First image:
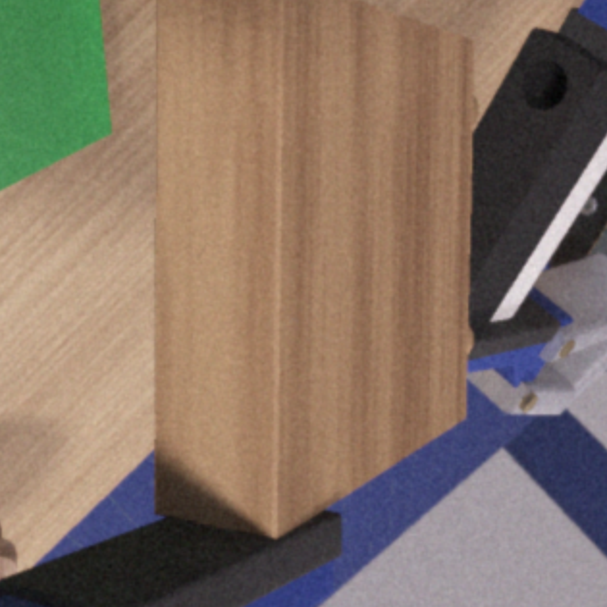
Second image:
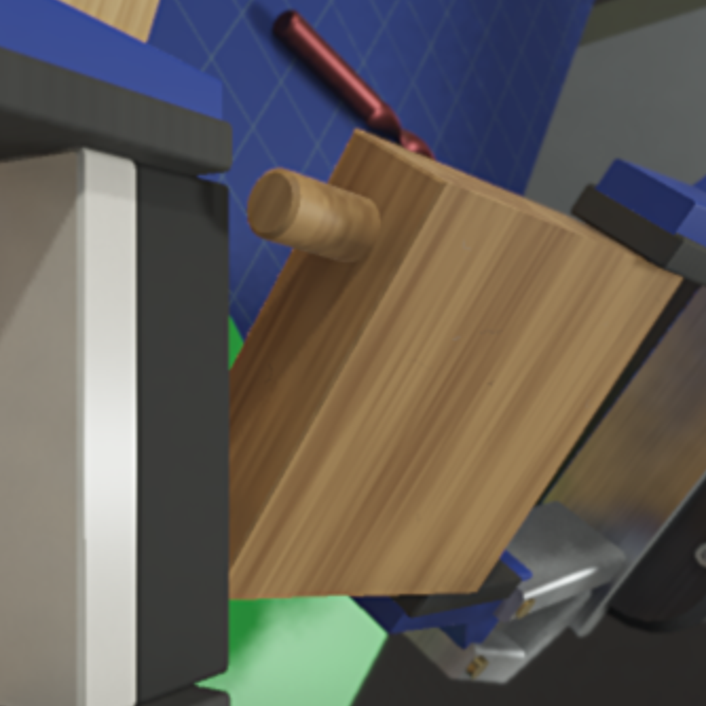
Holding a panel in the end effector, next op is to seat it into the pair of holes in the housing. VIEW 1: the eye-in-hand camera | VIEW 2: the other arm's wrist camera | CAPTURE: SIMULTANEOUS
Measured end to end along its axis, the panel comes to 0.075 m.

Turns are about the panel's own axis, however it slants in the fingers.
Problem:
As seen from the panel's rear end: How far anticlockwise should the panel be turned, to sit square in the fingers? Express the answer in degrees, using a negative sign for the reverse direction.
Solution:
2.4
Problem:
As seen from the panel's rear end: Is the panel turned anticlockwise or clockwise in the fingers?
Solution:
clockwise
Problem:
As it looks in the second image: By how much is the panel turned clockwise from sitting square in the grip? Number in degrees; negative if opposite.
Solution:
-2.4
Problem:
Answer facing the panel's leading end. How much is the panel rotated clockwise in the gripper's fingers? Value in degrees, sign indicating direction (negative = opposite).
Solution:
-2.4
